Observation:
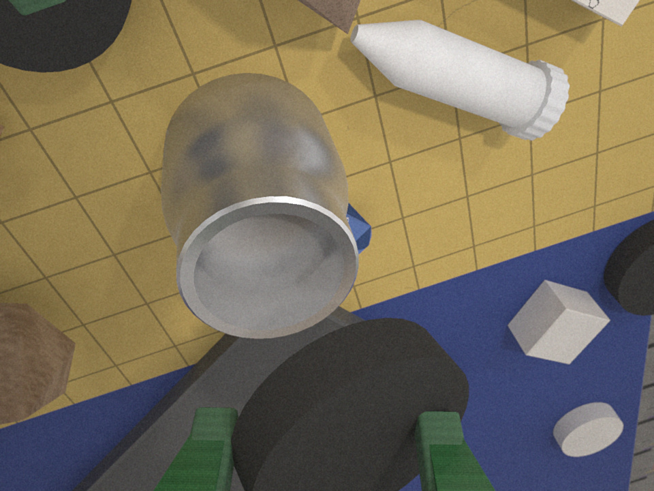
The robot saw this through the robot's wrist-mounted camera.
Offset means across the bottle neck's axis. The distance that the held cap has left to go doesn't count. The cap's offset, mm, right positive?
10.6 mm

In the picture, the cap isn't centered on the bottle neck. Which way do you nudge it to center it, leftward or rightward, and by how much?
Leftward, 10.6 mm

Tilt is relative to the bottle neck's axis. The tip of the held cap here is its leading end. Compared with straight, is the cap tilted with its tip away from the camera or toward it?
It's tilted with its tip toward the camera.

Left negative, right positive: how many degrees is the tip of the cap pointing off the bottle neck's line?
-16°

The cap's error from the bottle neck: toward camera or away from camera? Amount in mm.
Away from camera, 13.4 mm.

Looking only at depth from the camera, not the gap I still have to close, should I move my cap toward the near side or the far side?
Toward the near side.
